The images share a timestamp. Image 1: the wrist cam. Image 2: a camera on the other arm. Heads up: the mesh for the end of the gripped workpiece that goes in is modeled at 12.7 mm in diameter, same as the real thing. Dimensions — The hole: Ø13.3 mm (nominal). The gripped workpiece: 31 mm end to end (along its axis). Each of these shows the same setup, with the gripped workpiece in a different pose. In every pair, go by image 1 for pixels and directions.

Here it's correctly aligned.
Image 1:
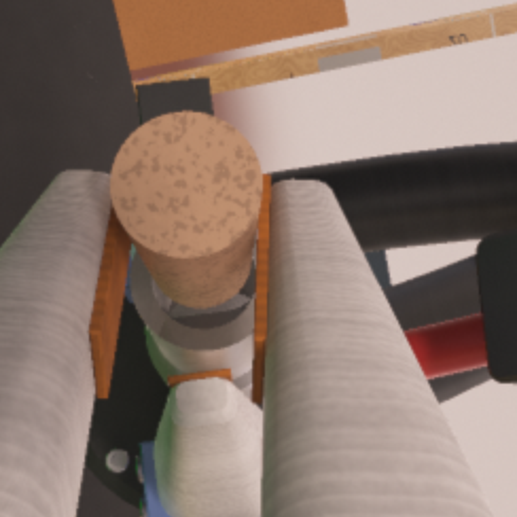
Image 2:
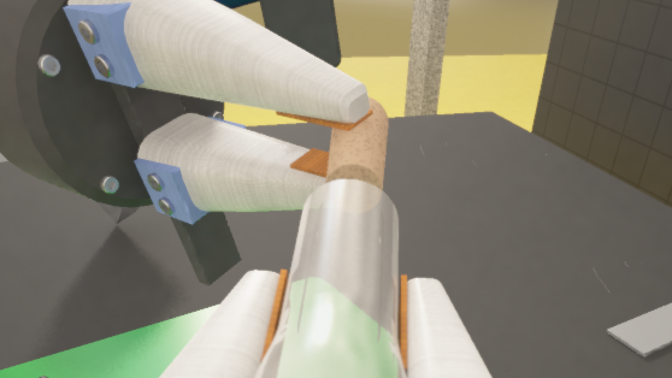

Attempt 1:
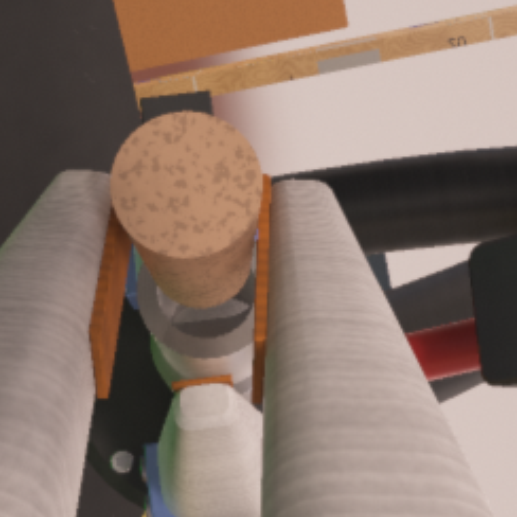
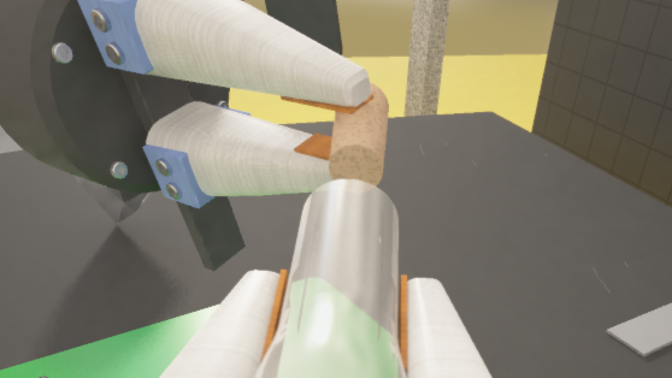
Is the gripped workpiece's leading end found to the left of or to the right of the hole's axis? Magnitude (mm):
0.0 mm
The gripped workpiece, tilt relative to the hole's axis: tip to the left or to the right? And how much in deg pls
0°
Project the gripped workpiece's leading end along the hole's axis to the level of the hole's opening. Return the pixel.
(206, 289)
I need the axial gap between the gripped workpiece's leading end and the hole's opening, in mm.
19.8 mm

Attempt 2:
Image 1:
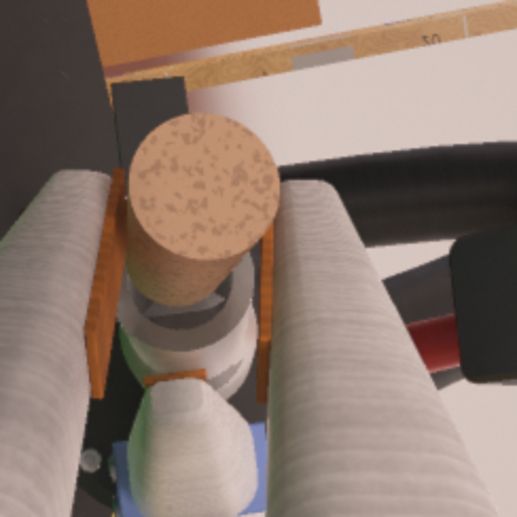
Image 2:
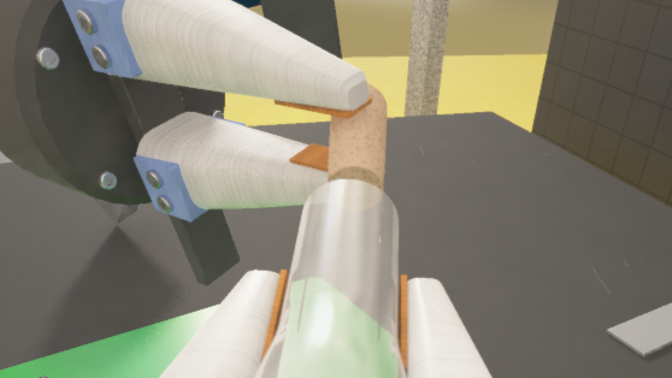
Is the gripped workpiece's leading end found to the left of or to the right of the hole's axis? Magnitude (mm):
Left, 0.1 mm
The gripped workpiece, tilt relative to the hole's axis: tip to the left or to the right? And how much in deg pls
Left, 7°
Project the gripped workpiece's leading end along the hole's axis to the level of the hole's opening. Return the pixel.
(179, 275)
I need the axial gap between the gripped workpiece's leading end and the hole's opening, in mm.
11.7 mm

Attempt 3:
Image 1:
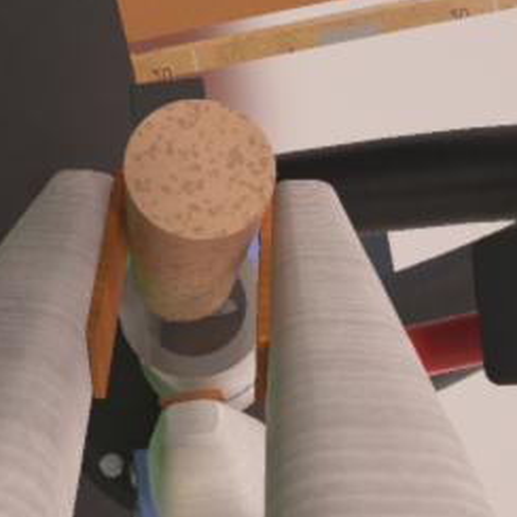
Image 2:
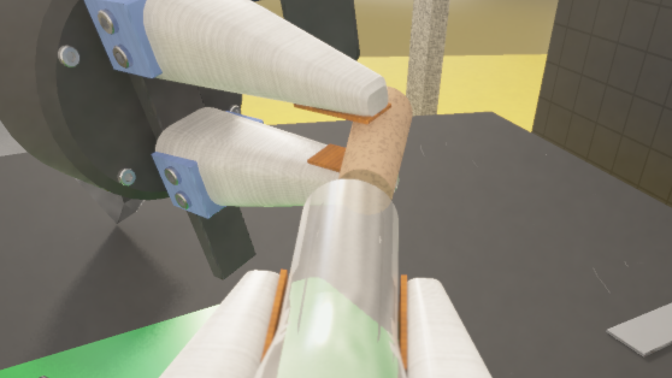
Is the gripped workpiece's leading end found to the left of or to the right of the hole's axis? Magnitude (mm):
Left, 0.7 mm
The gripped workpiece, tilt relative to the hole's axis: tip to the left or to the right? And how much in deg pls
Left, 6°
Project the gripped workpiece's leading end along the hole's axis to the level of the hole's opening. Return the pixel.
(188, 287)
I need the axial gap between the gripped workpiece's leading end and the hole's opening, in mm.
11.4 mm

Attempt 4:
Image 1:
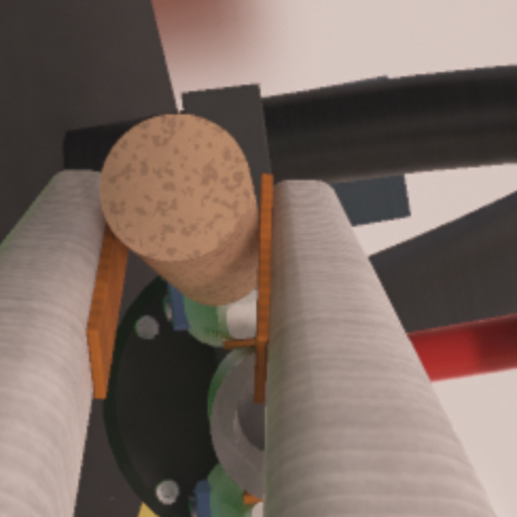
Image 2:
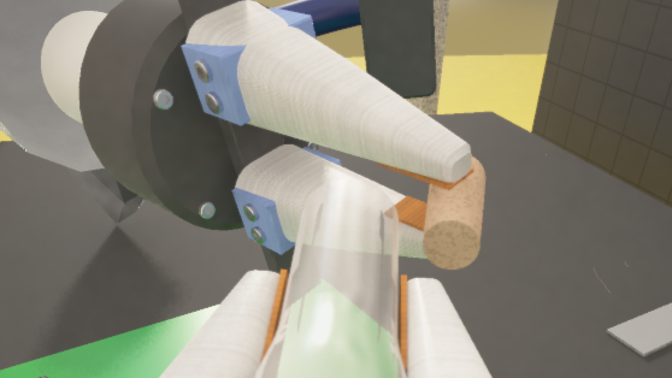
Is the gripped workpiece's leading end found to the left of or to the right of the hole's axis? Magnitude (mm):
Left, 8.8 mm
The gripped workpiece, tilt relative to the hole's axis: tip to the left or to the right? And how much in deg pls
Right, 5°
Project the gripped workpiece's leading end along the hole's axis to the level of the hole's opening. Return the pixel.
(216, 257)
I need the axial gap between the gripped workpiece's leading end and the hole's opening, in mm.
1.9 mm

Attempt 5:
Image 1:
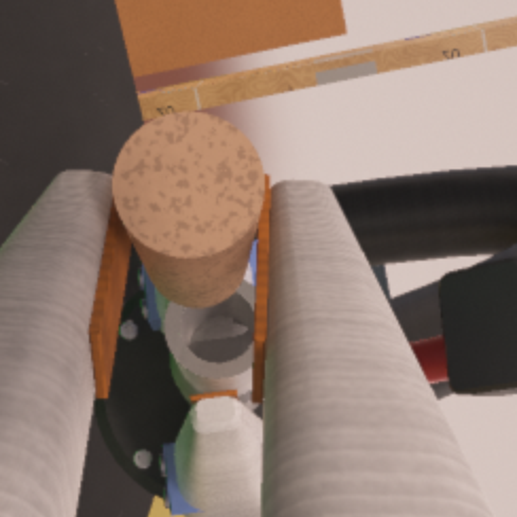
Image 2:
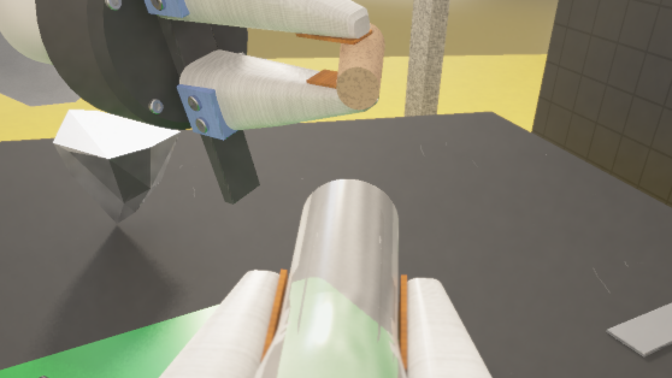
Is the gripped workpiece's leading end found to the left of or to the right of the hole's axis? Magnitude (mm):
Left, 0.9 mm
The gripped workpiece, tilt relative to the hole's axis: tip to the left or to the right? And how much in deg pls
Left, 1°
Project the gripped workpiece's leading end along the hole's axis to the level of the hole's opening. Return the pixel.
(212, 336)
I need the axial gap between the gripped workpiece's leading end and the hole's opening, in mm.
64.3 mm
